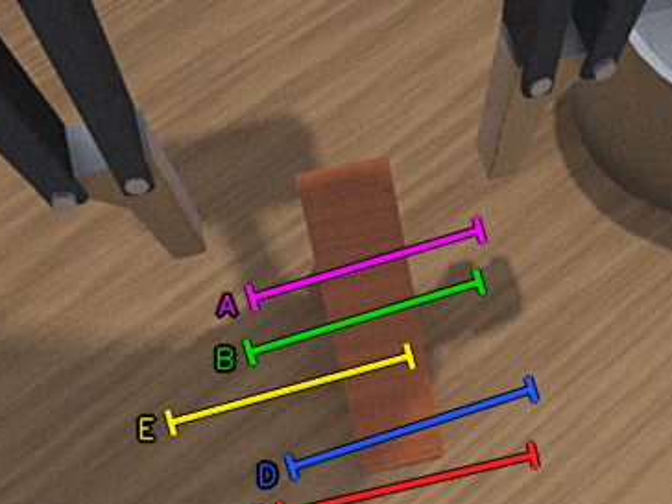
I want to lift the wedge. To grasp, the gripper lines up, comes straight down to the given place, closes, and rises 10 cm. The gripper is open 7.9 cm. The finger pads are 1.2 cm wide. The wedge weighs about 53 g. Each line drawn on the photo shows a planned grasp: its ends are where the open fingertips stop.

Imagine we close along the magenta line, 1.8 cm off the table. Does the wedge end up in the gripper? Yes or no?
Yes
